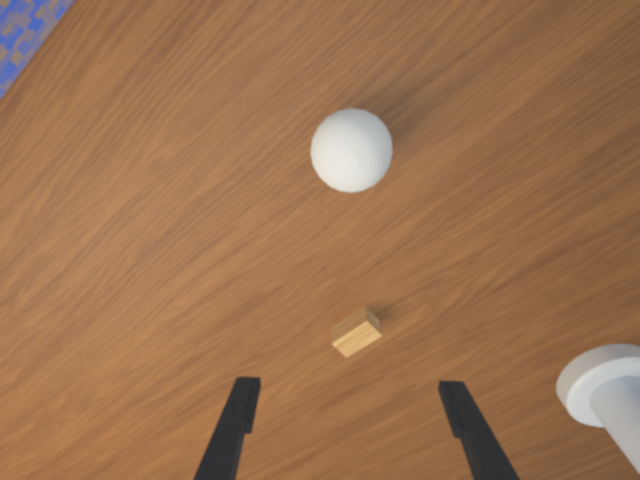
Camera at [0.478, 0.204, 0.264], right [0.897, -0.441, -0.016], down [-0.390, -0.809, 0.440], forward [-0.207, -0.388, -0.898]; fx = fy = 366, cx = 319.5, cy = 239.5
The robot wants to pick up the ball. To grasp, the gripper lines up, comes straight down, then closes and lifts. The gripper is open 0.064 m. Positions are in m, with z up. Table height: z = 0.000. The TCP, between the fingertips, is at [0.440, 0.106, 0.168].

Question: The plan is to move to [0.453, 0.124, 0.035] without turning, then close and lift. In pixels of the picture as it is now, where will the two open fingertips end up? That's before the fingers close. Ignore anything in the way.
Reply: [297, 200] and [394, 201]

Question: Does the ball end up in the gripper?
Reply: No.

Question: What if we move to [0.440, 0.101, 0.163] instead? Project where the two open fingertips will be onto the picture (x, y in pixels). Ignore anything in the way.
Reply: [269, 380] and [439, 383]

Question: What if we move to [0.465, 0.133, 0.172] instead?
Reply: [284, 310] and [492, 314]
